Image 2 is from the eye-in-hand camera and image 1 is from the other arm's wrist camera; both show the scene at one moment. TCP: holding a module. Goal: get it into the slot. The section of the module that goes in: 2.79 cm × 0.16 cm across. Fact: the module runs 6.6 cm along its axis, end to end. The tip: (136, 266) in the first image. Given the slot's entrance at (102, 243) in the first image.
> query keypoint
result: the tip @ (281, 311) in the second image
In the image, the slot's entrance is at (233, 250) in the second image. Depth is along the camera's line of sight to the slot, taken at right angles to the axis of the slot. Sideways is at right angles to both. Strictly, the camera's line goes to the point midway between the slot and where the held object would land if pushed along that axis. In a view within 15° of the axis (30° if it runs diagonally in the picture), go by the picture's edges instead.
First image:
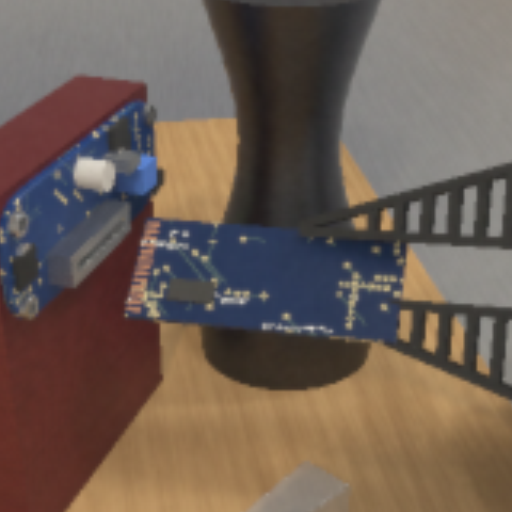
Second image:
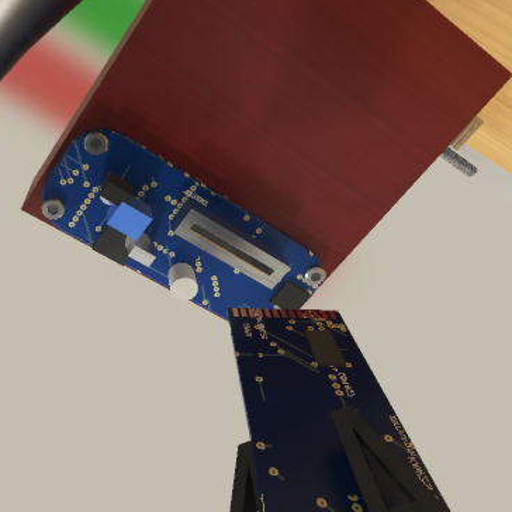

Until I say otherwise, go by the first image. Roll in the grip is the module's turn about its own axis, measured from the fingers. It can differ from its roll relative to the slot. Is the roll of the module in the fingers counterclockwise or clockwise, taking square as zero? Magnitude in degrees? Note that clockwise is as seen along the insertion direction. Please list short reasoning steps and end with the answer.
Across its tip, its midline runs from (124, 317) to (147, 218)
Square in the fingers, that would run from (131, 322) to (140, 210)
So it's rolled about 28° clockwise
=> clockwise, 28°
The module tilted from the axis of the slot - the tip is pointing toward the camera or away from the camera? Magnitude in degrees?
toward, 6°
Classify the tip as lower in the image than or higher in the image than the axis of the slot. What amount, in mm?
lower, 4.6 mm
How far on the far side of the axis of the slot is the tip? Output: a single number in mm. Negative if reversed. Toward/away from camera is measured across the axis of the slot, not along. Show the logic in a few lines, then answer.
The first image: tip at (136, 266), slot at (102, 243)
The second image: tip at (281, 311), slot at (233, 250)
Let g be the gap along the axis, d the offset away from the first image's camera, and s the offset downward in the first image
s ≈ 4.6 mm
In the first image it looks 9.0 mm out along the axis: 0.91 g + 0.41 d = 9.0
In the second image it looks 18.6 mm out along the axis: 0.55 g - 0.84 d - 0.04 s = 18.6
Solving: g = 15.4 mm, d = -12.3 mm
=> -12.3
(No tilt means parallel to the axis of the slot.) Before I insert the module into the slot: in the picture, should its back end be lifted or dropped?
Dropped
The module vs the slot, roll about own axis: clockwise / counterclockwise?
counterclockwise
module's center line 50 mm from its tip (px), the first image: (334, 284)
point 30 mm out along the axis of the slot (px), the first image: (208, 260)
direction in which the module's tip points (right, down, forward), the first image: [-0.98, -0.10, 0.18]
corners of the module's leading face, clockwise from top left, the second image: (227, 307), (337, 309), (336, 315), (226, 312)
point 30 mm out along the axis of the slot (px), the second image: (263, 320)
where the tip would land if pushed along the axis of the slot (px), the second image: (264, 277)
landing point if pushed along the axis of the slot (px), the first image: (79, 257)
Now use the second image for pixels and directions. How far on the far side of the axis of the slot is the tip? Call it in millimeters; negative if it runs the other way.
12.3
